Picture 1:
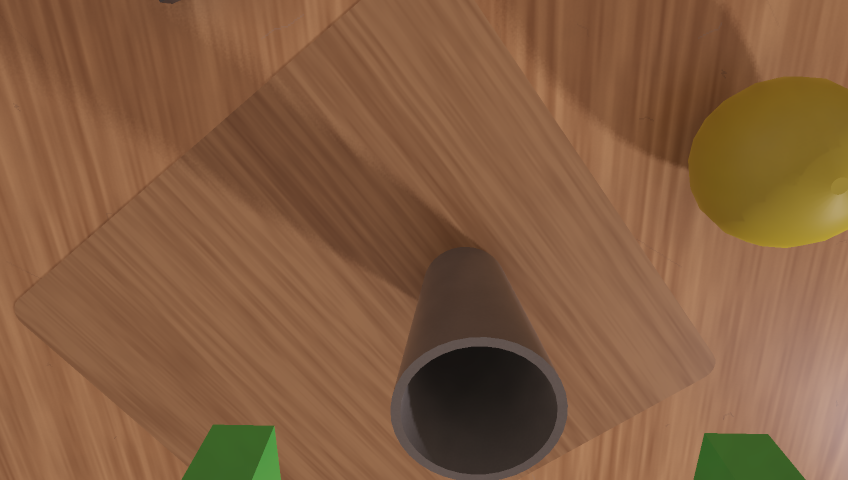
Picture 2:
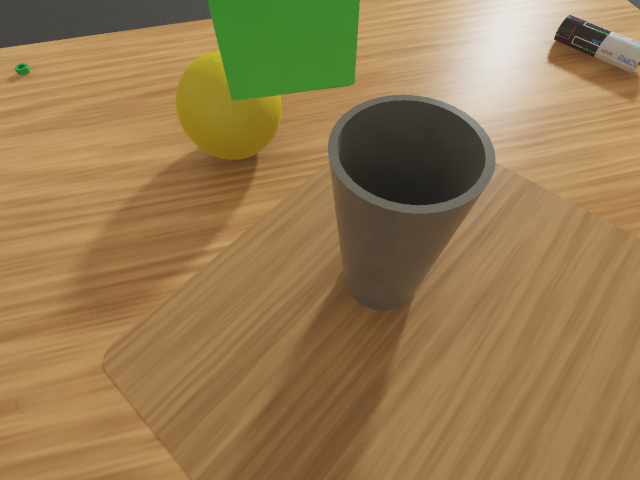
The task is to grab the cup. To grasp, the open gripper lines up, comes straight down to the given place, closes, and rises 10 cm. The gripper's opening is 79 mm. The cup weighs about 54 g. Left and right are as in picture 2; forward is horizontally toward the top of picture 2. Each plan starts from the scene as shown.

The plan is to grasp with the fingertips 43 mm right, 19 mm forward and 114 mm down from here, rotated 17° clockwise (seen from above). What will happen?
It's held firmly, and lifts cleanly.

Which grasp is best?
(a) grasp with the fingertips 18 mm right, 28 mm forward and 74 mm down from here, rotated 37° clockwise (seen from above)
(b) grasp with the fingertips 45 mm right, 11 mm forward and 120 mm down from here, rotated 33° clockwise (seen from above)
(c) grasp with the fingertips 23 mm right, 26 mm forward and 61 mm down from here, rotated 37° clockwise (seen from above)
(b)

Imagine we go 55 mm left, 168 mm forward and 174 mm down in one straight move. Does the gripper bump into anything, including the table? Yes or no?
Yes

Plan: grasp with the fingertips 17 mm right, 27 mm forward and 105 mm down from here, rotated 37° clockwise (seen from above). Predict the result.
It slips out as the fingers close.

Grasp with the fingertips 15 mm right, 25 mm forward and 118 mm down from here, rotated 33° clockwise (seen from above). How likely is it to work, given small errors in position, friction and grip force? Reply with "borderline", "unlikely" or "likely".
unlikely

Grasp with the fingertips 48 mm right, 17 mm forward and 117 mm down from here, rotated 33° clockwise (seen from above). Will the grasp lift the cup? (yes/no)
yes

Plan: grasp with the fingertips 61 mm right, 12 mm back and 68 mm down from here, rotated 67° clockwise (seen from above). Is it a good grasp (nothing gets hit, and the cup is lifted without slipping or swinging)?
No

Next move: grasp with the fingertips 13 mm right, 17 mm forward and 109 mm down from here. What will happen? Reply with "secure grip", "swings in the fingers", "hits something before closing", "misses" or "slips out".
slips out

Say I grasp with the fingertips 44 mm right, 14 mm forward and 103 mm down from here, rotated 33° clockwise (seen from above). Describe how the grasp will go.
It's held firmly, and lifts cleanly.

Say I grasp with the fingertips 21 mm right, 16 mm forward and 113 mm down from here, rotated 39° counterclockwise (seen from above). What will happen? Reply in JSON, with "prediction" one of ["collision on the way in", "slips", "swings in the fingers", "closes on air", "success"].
{"prediction": "collision on the way in"}

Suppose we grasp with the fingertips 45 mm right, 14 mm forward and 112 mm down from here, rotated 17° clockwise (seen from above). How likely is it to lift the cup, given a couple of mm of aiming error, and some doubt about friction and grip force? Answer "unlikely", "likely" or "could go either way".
likely
